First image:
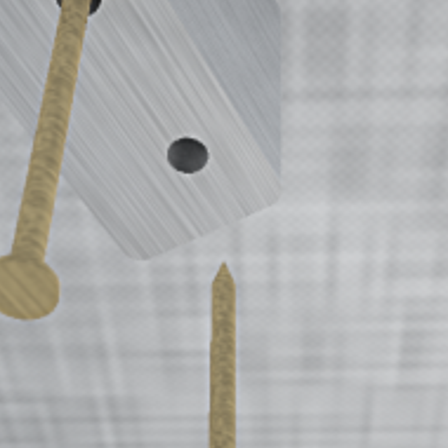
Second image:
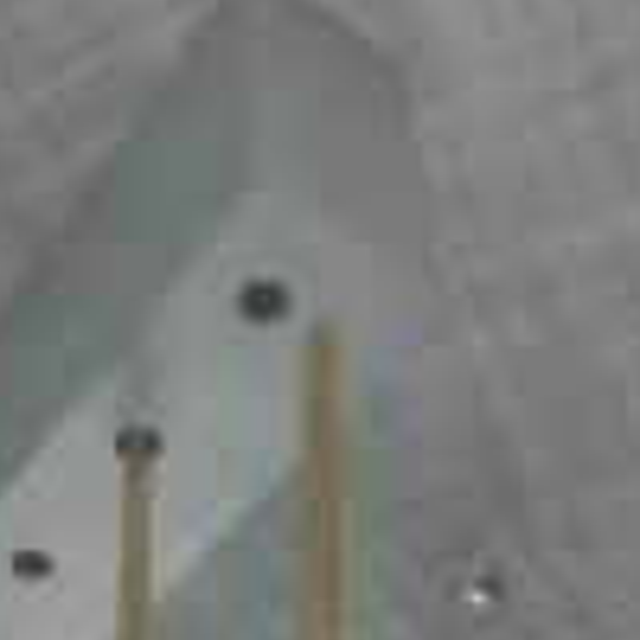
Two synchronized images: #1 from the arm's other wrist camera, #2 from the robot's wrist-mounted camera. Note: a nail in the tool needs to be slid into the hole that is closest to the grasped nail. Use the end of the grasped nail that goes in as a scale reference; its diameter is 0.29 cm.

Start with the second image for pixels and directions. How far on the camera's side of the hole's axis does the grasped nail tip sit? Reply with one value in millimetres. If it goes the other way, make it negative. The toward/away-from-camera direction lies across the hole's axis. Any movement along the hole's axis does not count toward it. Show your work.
The second image: tip at (320,312), hole at (263,301)
The first image: tip at (223,263), hole at (187,155)
Let g be the gap along the axis, d the offset away from the second image's camera, and s the offset to the right in the second image
s ≈ 5.2 mm
In the second image it looks 1.2 mm out along the axis: 0.61 g + 0.79 d - 0.02 s = 1.2
In the first image it looks 5.4 mm across the axis (right is positive): -0.97 d - 0.26 s = 5.4
Solving: g = 11.2 mm, d = -7.0 mm
Final answer: 7.0

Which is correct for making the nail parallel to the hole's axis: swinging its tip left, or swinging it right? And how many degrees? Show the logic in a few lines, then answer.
Tip at (320,312)
30 mm back along its center line: (320,556)
If it were straight, that would be at (342,555)
The difference has a component of 22.0 px left
At about 12.78 px/mm, that's 22.0 / 12.78 = 1.7 mm
Its rear end leans asin(1.7 / 30) = 3° that way, so its tip points right
Final answer: left, 3°

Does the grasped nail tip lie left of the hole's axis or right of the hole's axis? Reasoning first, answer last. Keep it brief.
Tip at (320,312), hole at (263,301)
Gap along the axis ≈ 11.1 mm
Pushed straight in, it lands at (313,237)
Its miss has a component of 54.1 px right
Scale that way ≈ 10.35 px/mm
Offset = 54.1 / 10.35 = 5.2 mm
Final answer: right

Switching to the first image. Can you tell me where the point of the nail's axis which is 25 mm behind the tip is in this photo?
(222,406)

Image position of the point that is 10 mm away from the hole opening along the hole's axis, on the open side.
(183,207)

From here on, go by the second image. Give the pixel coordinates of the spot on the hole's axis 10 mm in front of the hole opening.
(267,368)

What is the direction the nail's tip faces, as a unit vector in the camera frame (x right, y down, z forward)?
[0.00, -0.79, 0.61]

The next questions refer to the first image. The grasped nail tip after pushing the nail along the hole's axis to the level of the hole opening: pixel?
(226,205)
